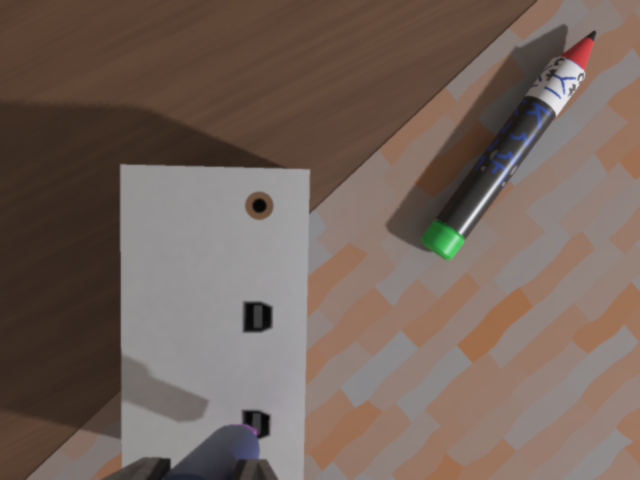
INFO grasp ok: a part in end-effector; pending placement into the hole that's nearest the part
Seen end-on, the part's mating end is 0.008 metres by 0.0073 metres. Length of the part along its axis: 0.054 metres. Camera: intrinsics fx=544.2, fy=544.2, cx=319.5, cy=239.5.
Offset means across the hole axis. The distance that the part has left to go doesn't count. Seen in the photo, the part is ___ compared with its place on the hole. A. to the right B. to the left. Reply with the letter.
B

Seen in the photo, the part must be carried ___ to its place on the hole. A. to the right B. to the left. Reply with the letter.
A

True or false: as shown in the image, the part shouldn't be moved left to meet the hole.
True

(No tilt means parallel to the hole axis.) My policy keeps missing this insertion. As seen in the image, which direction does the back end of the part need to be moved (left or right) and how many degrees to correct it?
Right, 8 degrees

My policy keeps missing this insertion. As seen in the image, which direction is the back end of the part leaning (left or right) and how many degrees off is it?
Left, 8 degrees

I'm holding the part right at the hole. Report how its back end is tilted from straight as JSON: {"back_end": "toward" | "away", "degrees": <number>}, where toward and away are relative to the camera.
{"back_end": "toward", "degrees": 12}

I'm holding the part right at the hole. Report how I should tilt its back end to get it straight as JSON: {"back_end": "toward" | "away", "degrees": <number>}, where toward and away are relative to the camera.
{"back_end": "away", "degrees": 12}
